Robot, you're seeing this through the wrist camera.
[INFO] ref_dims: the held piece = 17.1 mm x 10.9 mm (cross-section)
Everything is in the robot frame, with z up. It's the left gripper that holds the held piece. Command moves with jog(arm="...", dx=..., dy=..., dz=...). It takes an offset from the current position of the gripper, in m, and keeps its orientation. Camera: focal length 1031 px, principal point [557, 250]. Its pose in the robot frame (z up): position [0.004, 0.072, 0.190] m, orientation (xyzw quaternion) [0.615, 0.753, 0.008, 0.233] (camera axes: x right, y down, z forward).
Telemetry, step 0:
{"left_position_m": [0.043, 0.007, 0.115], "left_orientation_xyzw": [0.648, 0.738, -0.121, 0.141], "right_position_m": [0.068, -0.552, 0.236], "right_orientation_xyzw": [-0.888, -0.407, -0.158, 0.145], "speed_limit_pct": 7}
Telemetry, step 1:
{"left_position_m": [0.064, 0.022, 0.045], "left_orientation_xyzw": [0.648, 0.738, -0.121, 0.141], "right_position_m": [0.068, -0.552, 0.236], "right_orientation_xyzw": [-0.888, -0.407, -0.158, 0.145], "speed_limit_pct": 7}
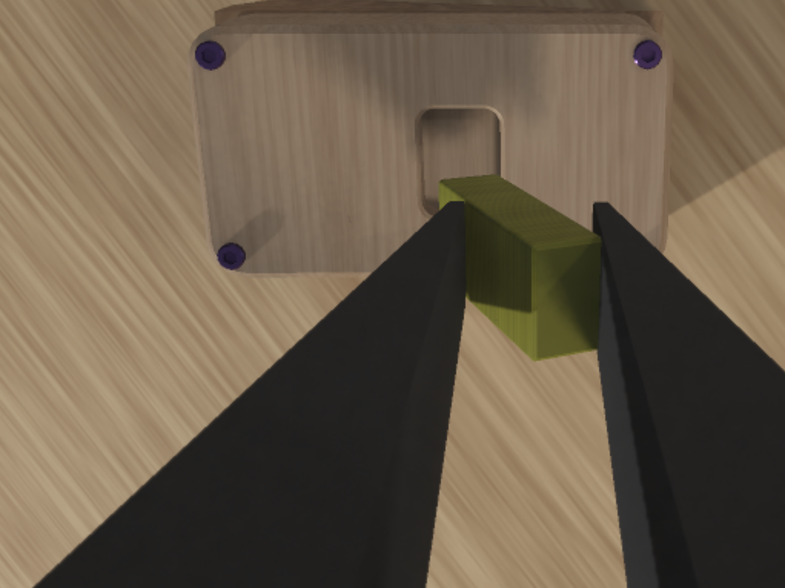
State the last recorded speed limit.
7%

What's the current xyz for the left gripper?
[0.064, 0.022, 0.045]

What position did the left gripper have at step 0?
[0.043, 0.007, 0.115]

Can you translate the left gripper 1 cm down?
jog(arm="left", dx=0.000, dy=0.000, dz=-0.010)

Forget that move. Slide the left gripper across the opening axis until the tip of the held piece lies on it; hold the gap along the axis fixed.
jog(arm="left", dx=-0.002, dy=-0.003, dz=0.001)
